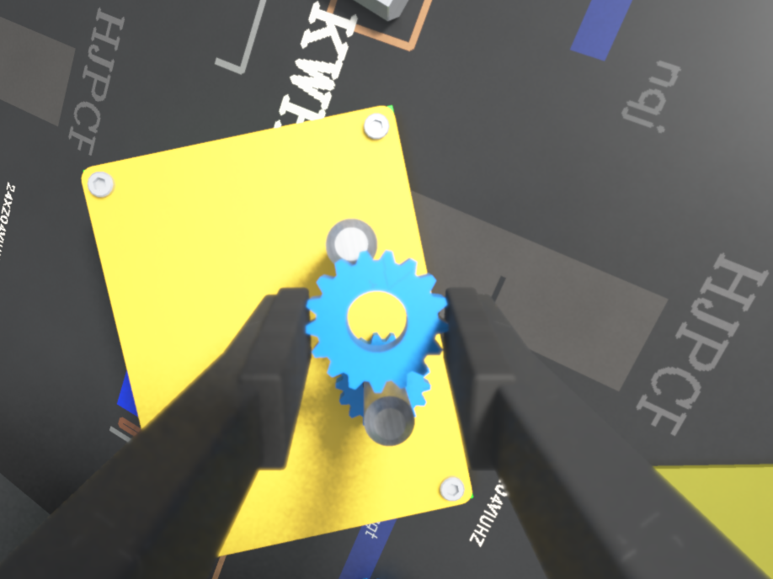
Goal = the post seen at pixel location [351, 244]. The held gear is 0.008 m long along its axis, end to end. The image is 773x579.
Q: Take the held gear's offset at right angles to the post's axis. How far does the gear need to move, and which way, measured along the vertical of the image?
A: 13.9 mm toward the top
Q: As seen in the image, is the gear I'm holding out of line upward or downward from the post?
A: downward
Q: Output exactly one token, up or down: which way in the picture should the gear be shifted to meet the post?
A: up
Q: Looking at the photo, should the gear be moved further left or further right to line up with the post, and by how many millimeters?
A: Further left, 4.9 mm
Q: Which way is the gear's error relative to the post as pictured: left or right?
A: Right
